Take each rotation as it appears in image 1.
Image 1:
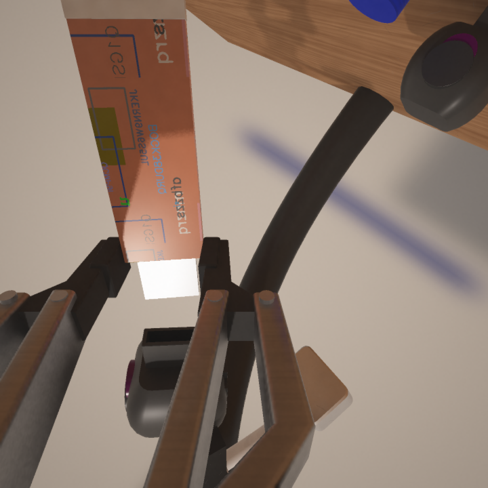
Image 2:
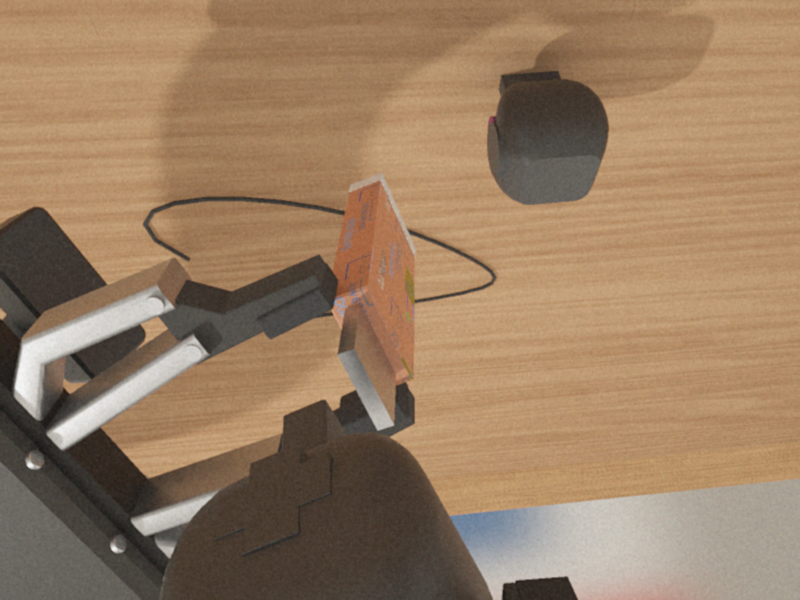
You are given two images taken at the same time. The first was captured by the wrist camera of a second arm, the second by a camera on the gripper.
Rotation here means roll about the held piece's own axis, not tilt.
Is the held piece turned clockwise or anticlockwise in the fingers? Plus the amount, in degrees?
Clockwise, 23°
